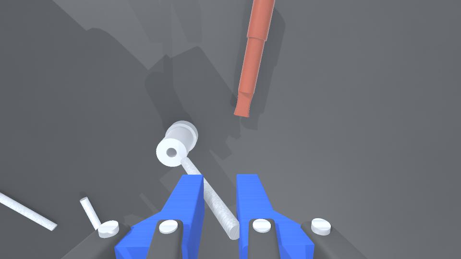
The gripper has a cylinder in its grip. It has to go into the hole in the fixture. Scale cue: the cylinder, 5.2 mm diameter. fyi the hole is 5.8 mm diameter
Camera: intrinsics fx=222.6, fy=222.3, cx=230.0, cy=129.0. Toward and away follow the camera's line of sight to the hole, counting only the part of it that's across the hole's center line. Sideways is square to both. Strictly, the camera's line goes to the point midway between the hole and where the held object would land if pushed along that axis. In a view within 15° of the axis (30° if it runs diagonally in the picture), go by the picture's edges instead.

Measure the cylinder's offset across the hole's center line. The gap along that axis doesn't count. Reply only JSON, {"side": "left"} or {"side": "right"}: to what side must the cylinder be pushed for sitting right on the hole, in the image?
{"side": "left"}
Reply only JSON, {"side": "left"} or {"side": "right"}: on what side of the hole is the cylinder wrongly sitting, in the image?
{"side": "right"}
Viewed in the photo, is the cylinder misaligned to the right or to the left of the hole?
Right
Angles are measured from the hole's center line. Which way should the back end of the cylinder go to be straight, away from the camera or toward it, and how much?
Away from the camera, 14 degrees.
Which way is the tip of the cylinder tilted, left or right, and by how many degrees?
Left, 21 degrees
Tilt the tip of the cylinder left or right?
Right
